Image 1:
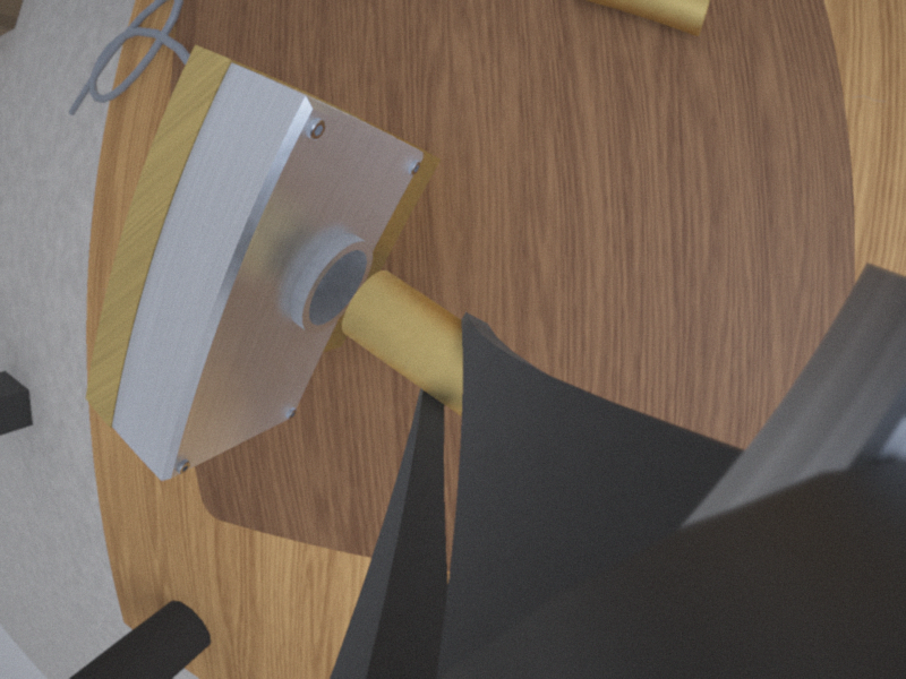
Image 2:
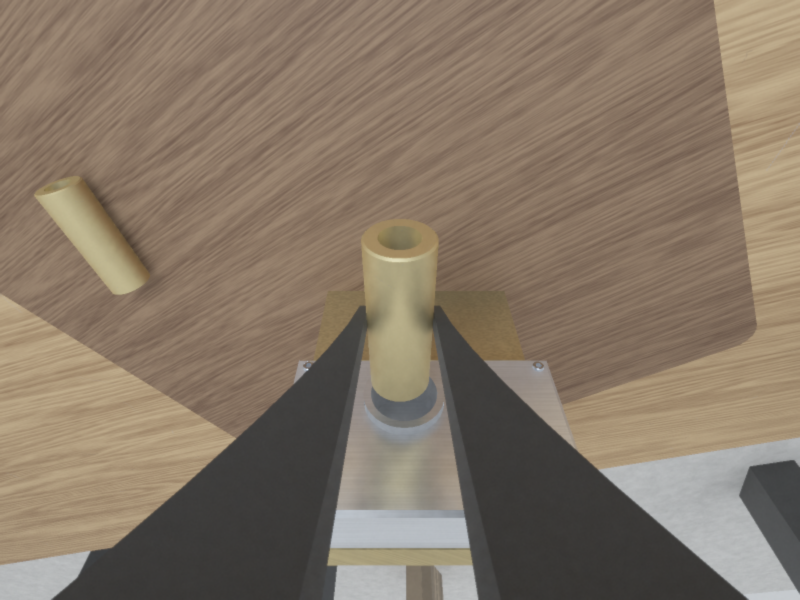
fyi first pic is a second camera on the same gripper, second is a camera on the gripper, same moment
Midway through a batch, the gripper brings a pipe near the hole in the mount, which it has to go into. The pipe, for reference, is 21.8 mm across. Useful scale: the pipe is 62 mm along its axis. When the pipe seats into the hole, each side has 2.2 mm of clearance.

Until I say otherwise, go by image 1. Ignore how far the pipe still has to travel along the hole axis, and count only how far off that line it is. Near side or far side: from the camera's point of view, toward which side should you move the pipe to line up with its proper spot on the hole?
Far side
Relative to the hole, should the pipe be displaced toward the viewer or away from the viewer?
Away from the viewer
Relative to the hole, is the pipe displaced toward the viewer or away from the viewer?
Toward the viewer
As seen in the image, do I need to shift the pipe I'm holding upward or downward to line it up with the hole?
downward
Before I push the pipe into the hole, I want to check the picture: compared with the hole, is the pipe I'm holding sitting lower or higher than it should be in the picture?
higher
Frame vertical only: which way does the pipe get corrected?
Toward the bottom
